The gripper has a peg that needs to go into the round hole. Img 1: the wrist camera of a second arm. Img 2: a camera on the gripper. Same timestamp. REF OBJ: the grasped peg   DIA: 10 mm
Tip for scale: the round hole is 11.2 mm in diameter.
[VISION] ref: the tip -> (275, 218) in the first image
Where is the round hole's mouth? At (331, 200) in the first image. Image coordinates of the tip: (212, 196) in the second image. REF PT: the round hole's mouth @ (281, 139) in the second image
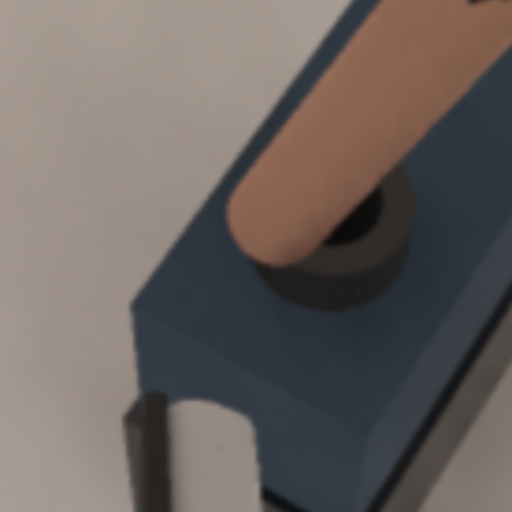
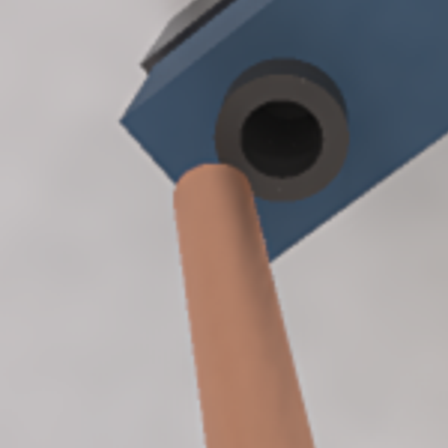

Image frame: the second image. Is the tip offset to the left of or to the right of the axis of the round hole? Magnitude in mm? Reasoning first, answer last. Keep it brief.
Tip at (212, 196), round hole at (281, 139)
Gap along the axis ≈ 8.7 mm
Pushed straight in, it lands at (219, 171)
Its miss has a component of 54.2 px to the left
Scale that way ≈ 7.47 px/mm
Offset = 54.2 / 7.47 = 7.3 mm
Final answer: Left, 7.3 mm
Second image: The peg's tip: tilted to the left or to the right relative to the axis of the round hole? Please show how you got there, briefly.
Tip at (212, 196)
30 mm back along its center line: (244, 364)
If it were straight, that would be at (179, 310)
The difference has a component of 74.4 px to the right
At about 9.95 px/mm, that's 74.4 / 9.95 = 7.5 mm
Its rear end leans asin(7.5 / 30) = 14° that way, so its tip points to the left
Final answer: Left
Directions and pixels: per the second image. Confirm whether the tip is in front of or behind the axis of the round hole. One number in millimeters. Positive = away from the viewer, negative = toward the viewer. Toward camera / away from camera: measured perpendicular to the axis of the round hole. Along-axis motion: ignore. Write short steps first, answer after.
The second image: tip at (212, 196), round hole at (281, 139)
The first image: tip at (275, 218), round hole at (331, 200)
Let g be the gap along the axis, d the offset away from the second image's camera, and s the offset to the right in the second image
s ≈ -7.3 mm
In the second image it looks 8.3 mm out along the axis: 0.33 g + 0.94 d + 0.08 s = 8.3
In the first image it looks -2.4 mm out along the axis: 0.51 g - 0.84 d + 0.2 s = -2.4
Solving: g = 8.7 mm, d = 6.4 mm
Final answer: 6.4
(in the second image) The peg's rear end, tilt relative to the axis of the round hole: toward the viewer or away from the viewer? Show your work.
Tip at (212, 196)
30 mm back along its center line: (244, 364)
If it were straight, that would be at (179, 310)
The difference has a component of 47.6 px away from the viewer
At about 8.79 px/mm, that's 47.6 / 8.79 = 5.4 mm
Its rear end leans asin(5.4 / 30) = 10° that way, so its tip points toward the viewer
Final answer: Away
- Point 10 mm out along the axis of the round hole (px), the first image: (337, 151)
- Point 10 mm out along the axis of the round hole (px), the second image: (278, 165)
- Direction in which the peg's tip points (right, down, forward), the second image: [-0.20, -0.51, 0.84]
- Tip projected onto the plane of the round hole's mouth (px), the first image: (272, 259)
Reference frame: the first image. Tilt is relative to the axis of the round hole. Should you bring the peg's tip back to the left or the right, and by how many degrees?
The right, 16°
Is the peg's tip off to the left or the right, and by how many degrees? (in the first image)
The left, 16°
